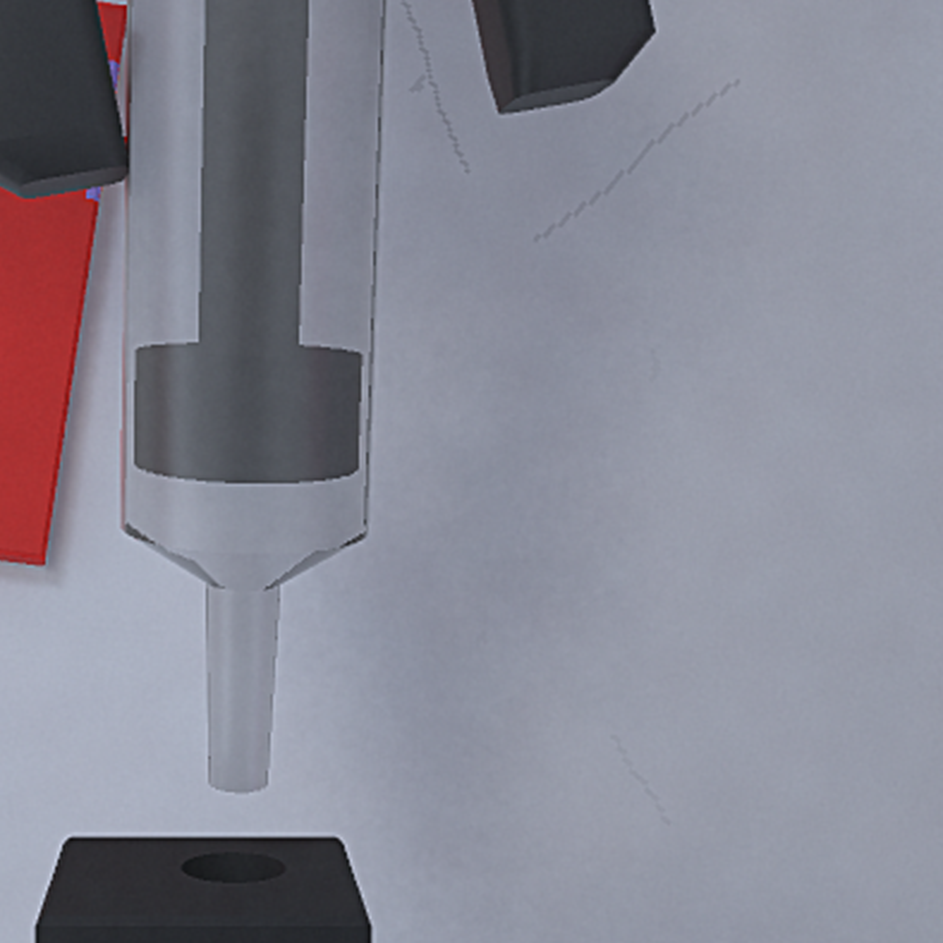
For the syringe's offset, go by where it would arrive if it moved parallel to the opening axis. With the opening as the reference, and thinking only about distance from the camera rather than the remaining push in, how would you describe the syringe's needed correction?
Closer to the camera
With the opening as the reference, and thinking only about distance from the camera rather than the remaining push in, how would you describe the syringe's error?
Further from the camera than the target
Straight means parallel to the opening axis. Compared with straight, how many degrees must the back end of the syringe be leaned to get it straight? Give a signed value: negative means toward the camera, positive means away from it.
+8.1°
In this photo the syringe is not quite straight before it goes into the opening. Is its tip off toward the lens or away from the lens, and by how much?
Away from the lens, 8.1°
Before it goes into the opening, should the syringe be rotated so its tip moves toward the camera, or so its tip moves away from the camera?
It should be rotated so its tip moves toward the camera.
